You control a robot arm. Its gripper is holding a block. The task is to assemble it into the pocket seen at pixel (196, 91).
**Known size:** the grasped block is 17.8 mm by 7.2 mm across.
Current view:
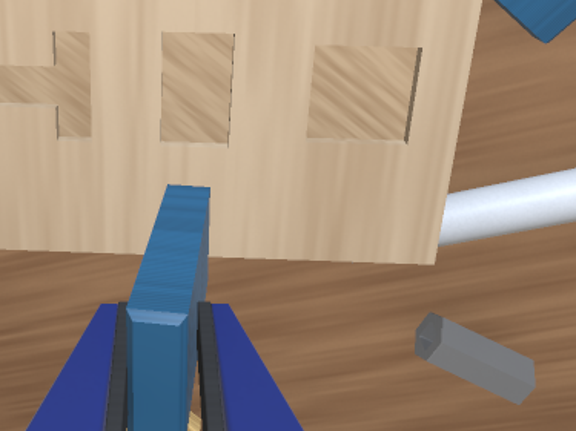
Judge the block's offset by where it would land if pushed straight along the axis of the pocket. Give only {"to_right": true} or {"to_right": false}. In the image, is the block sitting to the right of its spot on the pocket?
{"to_right": false}
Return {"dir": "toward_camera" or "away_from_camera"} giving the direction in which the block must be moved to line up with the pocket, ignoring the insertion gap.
{"dir": "toward_camera"}
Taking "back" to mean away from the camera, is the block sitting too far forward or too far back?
too far back
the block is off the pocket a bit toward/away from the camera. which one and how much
away, 16.1 mm
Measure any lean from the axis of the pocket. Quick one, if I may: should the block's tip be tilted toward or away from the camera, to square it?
Toward
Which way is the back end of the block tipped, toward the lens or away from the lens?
Toward the lens
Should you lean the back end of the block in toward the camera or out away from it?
away
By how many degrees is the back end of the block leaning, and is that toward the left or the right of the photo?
6°, toward the left.
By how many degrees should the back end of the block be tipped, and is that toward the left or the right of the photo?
6°, toward the right.
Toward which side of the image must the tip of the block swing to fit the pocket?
Left
